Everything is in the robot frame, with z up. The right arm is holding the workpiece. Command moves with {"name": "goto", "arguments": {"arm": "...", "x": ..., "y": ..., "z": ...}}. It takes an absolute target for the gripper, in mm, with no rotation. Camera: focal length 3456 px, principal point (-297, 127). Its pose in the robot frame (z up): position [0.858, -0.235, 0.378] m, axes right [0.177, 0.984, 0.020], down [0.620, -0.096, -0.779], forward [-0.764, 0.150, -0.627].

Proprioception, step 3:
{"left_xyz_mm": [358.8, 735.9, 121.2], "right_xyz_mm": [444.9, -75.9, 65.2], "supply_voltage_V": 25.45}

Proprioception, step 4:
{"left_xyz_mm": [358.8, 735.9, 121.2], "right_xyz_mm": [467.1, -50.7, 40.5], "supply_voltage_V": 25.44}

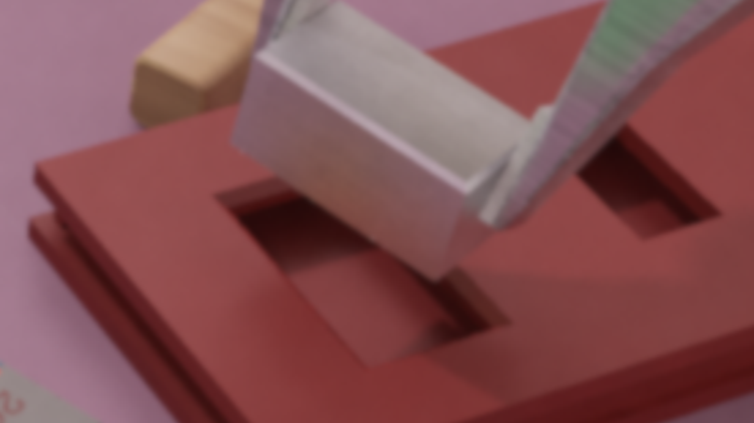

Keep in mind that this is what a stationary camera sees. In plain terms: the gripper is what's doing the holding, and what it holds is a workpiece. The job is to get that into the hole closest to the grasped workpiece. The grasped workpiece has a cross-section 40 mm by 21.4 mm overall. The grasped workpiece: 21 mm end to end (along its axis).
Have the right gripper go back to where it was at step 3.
{"name": "goto", "arguments": {"arm": "right", "x": 444.9, "y": -75.9, "z": 65.2}}

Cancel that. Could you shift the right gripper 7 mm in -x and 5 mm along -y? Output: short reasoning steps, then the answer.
Now at [467.1, -50.7, 40.5]
Move by [-7.0, -5.0, 0.0]
x: 467.1 - 7.0 = 460.1
y: -50.7 - 5.0 = -55.7
z: 40.5 + 0.0 = 40.5
So: {"name": "goto", "arguments": {"arm": "right", "x": 460.1, "y": -55.7, "z": 40.5}}
